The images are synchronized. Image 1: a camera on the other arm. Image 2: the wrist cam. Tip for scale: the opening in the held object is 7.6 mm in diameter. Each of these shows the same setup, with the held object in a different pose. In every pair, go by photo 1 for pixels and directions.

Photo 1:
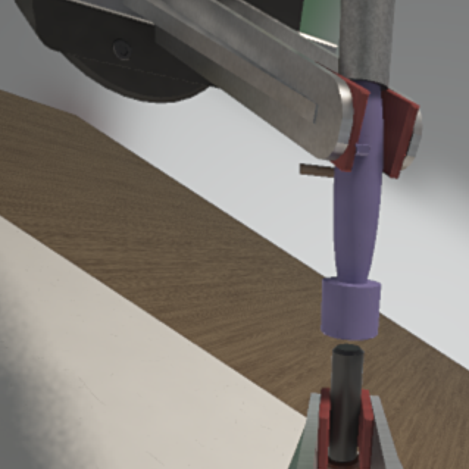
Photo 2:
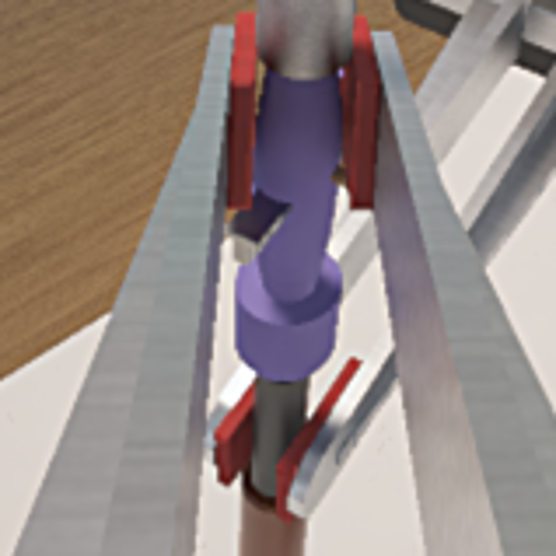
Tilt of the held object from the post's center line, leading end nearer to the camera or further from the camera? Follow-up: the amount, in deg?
0°

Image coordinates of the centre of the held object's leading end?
[349, 332]

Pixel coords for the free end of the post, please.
[348, 347]

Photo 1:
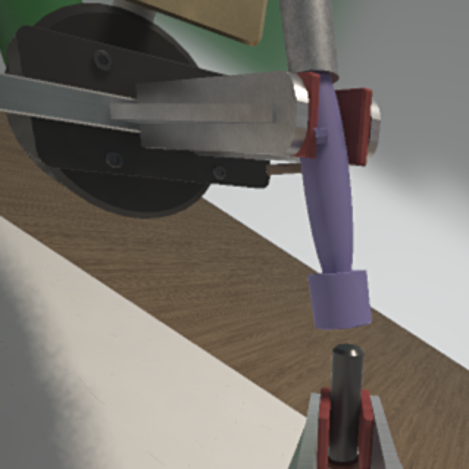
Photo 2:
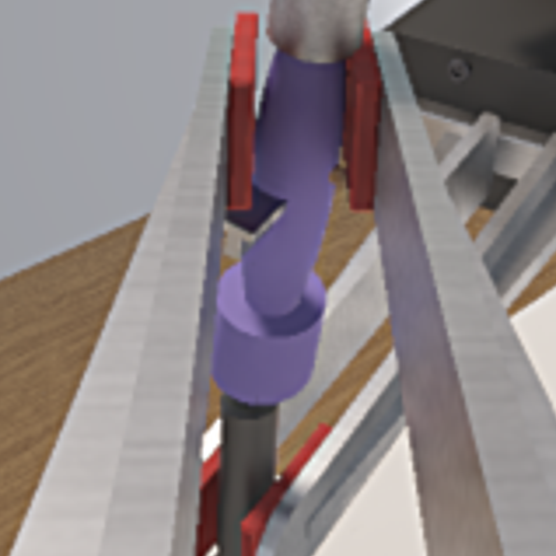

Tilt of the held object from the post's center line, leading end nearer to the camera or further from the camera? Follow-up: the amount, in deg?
6° nearer

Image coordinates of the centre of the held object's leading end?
[343, 324]

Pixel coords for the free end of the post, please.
[348, 347]
